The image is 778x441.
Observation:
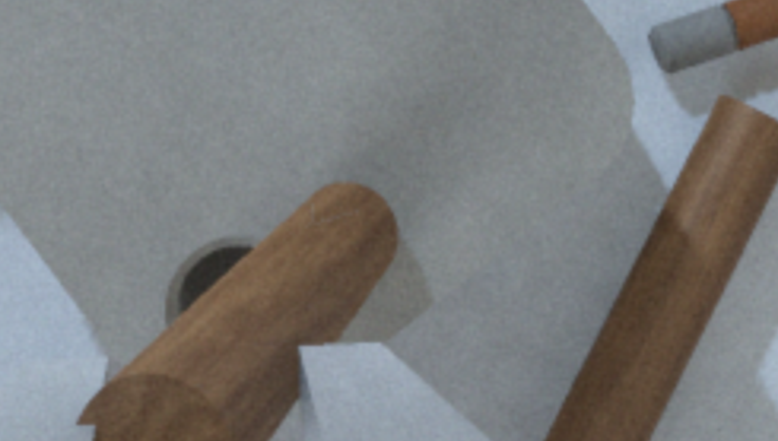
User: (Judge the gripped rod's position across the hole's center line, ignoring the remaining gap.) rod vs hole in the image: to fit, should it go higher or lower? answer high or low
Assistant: low

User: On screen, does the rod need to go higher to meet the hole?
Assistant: No

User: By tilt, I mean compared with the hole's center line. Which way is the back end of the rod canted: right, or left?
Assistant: It's canted left.

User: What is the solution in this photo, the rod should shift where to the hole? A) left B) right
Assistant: A
